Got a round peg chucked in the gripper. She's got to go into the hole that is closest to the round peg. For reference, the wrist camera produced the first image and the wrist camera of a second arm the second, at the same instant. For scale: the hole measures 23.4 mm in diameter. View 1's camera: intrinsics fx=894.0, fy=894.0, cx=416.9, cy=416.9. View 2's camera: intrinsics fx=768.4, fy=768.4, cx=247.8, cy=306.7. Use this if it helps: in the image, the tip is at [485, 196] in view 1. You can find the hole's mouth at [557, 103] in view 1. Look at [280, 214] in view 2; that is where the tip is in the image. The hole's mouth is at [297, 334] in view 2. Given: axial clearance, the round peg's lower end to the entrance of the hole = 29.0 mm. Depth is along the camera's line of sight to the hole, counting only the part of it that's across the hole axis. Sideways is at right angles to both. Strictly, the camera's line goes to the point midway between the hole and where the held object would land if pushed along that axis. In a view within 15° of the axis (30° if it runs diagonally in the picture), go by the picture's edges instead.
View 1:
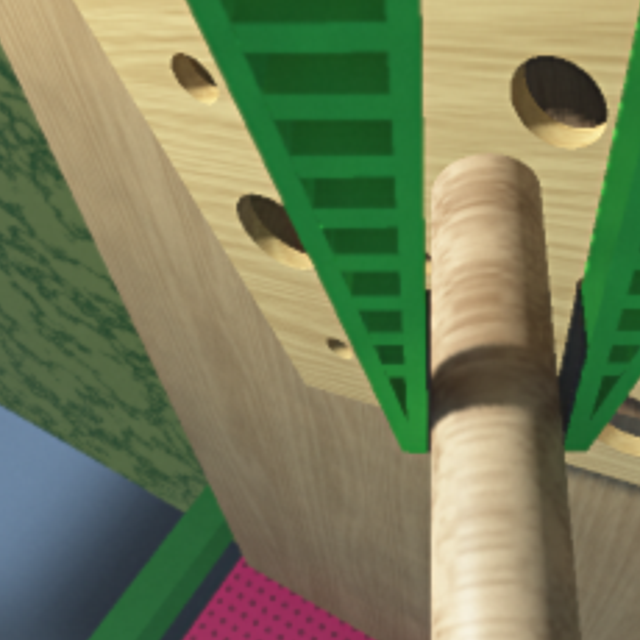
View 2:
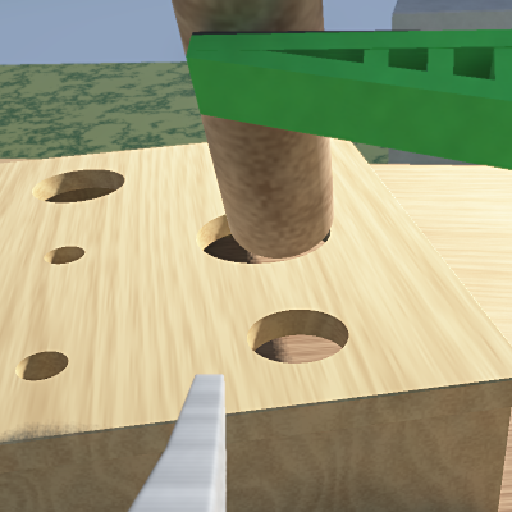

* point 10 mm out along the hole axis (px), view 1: [537, 132]
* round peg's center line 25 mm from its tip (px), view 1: [490, 289]
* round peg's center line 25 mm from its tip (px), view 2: [268, 132]
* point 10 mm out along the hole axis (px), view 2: [296, 297]
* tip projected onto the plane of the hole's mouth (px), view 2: [286, 329]
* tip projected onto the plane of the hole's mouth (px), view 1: [546, 111]

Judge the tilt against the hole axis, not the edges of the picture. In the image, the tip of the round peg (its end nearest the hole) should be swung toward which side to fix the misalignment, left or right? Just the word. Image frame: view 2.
left

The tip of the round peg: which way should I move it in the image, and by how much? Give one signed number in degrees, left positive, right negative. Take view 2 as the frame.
4°

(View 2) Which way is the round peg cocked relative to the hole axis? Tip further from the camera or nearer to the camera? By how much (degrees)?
further, 30 degrees

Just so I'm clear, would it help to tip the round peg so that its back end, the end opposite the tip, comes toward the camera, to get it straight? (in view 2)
No

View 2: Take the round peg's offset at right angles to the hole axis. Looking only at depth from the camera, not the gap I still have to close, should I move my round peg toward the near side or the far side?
Toward the near side.

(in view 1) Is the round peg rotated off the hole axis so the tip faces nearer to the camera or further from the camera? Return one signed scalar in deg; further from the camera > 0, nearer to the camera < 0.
14

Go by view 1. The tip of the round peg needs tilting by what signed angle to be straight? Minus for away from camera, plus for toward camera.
+14°

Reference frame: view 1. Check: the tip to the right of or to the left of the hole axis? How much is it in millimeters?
left, 1.0 mm
